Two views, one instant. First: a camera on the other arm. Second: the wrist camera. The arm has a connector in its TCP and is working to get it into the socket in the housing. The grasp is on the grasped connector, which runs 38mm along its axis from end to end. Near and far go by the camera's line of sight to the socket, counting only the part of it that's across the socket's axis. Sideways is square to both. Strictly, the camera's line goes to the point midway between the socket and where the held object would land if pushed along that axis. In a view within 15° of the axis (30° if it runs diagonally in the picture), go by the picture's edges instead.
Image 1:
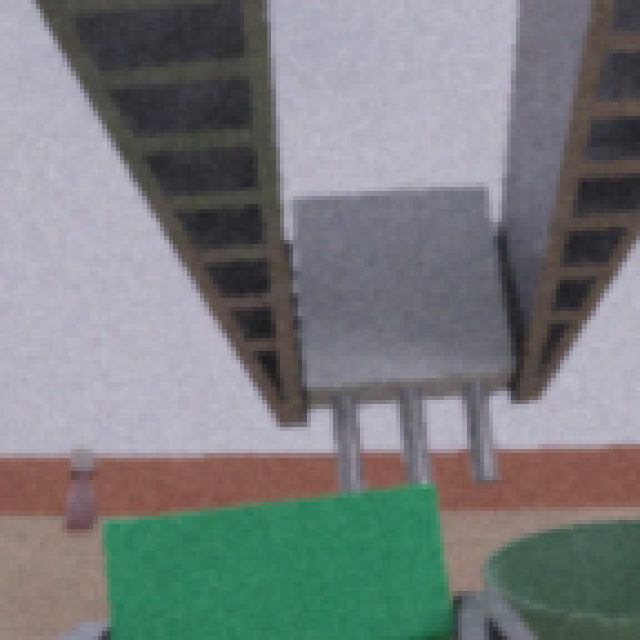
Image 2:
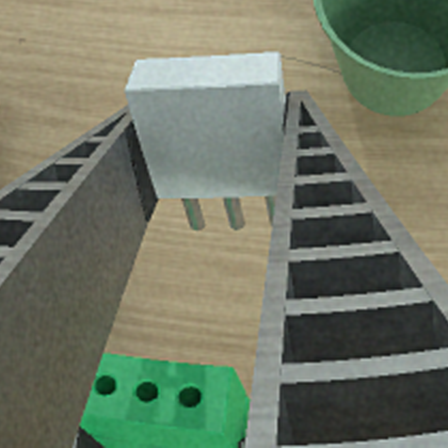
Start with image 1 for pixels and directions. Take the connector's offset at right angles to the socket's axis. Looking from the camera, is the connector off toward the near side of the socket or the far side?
Far side
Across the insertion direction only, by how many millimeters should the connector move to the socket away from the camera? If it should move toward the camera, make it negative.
-34.3 mm
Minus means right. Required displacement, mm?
15.2 mm
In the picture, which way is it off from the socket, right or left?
right
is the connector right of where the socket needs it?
yes
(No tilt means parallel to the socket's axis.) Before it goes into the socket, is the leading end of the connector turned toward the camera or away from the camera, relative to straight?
toward
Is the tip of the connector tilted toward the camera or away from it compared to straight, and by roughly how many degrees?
Toward the camera, 4°
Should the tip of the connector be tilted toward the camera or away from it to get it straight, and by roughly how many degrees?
Away from the camera, 4°
